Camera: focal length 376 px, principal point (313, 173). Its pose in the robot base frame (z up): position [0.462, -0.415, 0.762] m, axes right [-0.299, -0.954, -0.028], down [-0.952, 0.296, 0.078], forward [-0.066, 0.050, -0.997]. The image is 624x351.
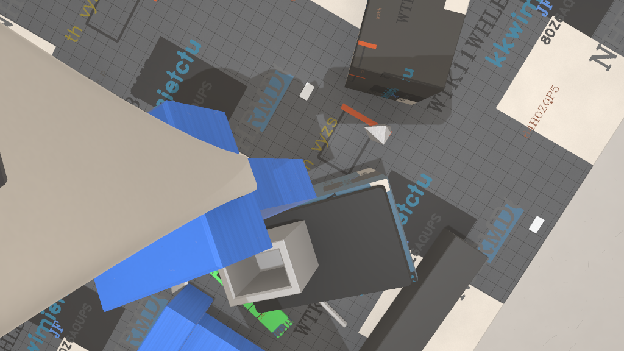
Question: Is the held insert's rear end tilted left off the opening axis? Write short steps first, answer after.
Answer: Leading end at (281, 190)
30 mm back along its center line: (247, 195)
If it were straight, that would be at (256, 204)
The difference has a component of 9.7 px left
At about 2.19 px/mm, that's 9.7 / 2.19 = 4.4 mm
Its rear end leans asin(4.4 / 30) = 8° that way, so its leading end points right
So: Yes
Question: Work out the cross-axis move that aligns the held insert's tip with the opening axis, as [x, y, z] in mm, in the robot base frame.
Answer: [-40.2, 30.0, -7.6]
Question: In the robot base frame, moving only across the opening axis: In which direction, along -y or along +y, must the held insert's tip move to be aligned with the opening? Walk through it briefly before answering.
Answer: Move right ≈ -16.9 mm, along [-0.31, -0.92, 0.23]
Move down in the image ≈ 47.8 mm, along [-0.95, 0.30, -0.08]
y: -16.9 × -0.92 + 47.8 × 0.3 = 29.9 mm
So: +y
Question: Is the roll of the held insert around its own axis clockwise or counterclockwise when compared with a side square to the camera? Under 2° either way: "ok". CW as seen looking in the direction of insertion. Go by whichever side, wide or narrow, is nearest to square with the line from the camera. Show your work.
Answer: Across its leading end, its midline runs from (274, 172) to (288, 209)
Square to the camera, that would run from (278, 170) to (284, 210)
So it's rolled about 14° counterclockwise
So: Counterclockwise
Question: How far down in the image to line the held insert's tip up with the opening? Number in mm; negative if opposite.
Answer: 47.8
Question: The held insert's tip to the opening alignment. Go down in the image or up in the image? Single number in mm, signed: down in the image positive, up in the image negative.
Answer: 47.8
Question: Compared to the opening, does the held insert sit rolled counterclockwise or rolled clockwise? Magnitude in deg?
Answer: 7° counterclockwise
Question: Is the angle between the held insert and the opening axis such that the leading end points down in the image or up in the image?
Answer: Down
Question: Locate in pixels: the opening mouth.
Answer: (255, 274)
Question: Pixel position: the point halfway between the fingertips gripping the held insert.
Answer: (177, 208)
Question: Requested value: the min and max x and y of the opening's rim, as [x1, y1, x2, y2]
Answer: [222, 250, 289, 297]
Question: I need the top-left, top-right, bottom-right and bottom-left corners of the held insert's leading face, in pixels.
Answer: (248, 184), (302, 159), (317, 197), (261, 220)
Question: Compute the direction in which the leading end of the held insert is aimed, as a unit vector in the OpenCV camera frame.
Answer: [0.40, -0.03, 0.92]
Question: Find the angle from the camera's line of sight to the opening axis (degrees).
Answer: 33
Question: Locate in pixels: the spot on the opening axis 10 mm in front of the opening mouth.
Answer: (247, 282)
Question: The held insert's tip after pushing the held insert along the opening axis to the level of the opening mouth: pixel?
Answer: (284, 189)
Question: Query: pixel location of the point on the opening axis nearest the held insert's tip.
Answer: (252, 278)
